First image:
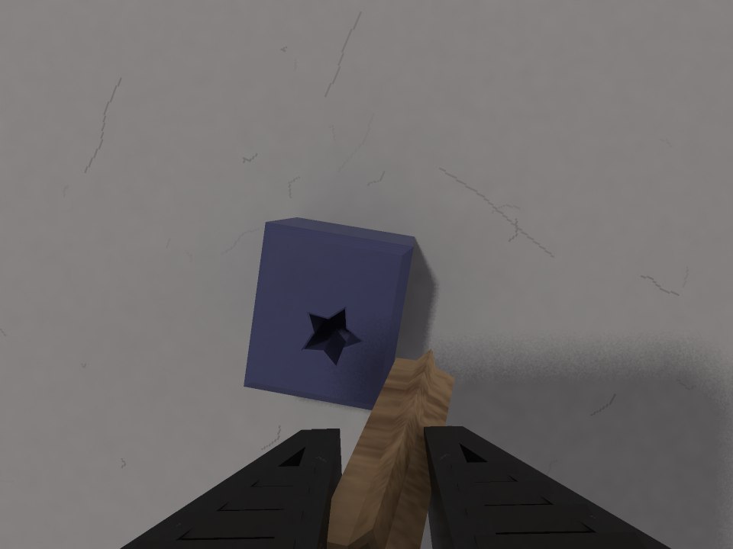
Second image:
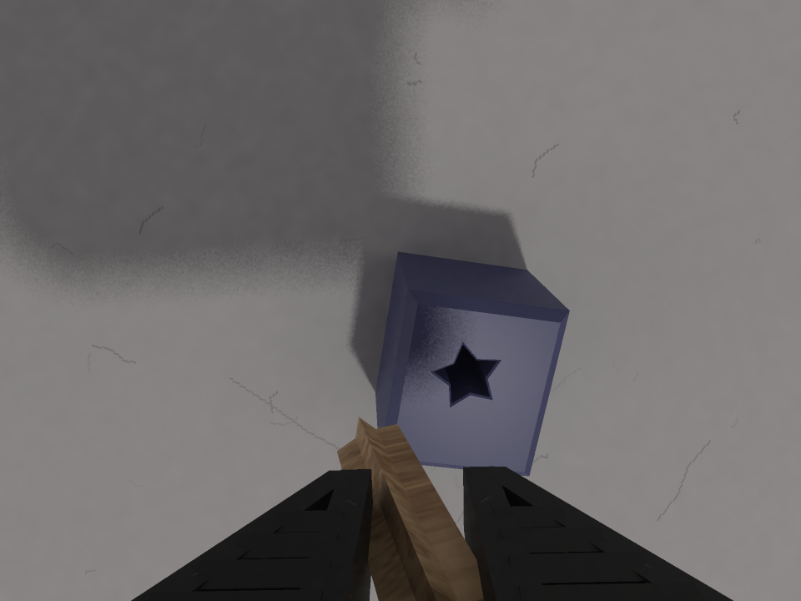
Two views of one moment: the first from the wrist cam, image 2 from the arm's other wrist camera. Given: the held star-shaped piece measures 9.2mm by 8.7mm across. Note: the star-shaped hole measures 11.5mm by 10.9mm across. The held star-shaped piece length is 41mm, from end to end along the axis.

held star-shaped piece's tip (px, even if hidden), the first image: (422, 374)
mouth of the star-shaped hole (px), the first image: (330, 336)
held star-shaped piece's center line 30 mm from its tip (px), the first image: (382, 498)
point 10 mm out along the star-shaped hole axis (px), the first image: (322, 349)
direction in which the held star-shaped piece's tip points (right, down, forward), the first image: [0.23, -0.26, 0.94]
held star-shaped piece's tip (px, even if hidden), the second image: (370, 445)
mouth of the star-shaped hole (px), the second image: (467, 376)
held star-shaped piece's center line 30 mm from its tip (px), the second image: (421, 564)
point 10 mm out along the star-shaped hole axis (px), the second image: (477, 401)
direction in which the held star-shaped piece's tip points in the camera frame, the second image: [-0.21, -0.15, 0.97]
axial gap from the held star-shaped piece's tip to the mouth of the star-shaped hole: 22.8 mm
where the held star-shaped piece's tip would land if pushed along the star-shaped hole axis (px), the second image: (368, 378)
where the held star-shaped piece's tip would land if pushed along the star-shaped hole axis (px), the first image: (422, 338)
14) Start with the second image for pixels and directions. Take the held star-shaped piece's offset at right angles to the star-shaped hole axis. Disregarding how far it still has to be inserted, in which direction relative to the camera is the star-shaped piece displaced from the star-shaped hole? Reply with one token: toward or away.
toward
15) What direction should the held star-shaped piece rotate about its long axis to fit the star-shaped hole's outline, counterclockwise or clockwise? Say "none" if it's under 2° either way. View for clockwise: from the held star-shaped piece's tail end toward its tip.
clockwise
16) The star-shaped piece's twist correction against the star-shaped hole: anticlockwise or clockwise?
The twist correction is clockwise.
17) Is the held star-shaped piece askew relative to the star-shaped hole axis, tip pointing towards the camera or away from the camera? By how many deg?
away, 6.1°
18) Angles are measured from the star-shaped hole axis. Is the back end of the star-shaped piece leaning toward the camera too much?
Yes
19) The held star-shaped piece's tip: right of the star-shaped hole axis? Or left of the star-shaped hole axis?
left
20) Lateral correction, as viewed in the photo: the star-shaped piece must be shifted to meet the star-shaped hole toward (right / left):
Right
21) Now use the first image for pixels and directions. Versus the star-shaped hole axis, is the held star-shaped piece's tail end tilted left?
yes
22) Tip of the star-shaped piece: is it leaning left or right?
Right.
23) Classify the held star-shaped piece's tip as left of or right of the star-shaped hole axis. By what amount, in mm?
right, 17.6 mm
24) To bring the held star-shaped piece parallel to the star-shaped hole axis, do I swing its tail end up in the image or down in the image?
up
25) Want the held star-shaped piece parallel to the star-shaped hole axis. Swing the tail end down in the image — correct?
no
